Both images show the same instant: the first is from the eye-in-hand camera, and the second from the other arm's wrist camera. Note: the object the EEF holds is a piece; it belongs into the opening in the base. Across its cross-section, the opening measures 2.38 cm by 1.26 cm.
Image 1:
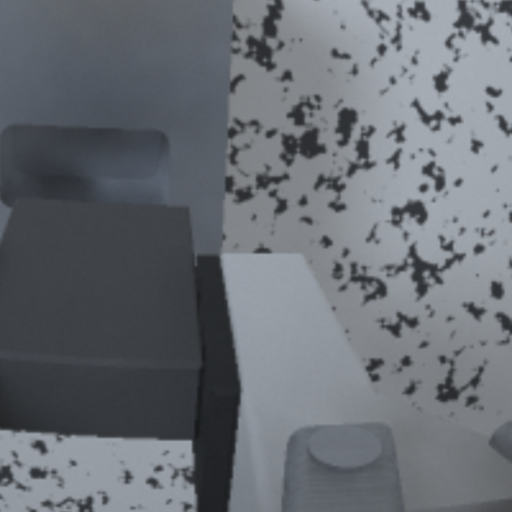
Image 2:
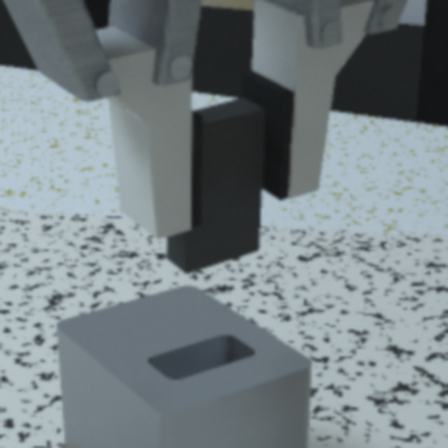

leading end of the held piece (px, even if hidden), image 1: (101, 233)
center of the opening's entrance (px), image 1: (83, 170)
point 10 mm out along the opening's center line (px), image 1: (81, 190)
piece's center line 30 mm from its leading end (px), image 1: (82, 377)
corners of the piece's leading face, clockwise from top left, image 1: (20, 199), (185, 208), (182, 265), (20, 256)
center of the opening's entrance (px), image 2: (201, 356)
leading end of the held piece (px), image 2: (213, 255)
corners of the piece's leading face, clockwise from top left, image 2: (168, 260), (238, 238), (257, 251), (186, 274)
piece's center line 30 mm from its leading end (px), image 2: (215, 128)
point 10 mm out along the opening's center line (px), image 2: (201, 317)
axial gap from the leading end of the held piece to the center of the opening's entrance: 25 mm
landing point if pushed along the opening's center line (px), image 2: (213, 354)
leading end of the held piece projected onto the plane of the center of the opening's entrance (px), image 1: (102, 176)
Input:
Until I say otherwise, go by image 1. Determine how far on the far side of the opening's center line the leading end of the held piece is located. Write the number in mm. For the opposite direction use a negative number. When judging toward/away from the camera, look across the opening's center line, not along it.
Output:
+1
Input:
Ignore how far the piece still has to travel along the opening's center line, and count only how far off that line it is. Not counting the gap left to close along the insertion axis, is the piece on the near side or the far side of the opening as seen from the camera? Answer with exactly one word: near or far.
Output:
far
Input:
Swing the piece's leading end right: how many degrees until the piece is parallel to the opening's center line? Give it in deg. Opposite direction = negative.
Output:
-3
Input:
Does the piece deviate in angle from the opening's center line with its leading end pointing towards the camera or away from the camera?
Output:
towards
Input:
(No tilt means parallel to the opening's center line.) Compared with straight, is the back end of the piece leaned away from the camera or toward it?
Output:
Away from the camera
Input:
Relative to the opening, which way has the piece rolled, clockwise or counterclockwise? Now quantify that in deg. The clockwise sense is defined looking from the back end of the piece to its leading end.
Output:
0 deg
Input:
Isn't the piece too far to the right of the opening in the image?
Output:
Yes
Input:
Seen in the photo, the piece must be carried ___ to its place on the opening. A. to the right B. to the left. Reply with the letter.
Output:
B
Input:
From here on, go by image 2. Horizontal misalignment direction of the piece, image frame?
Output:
right
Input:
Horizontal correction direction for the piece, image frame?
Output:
left
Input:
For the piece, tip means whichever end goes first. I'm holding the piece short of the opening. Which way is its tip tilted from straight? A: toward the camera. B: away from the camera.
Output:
B
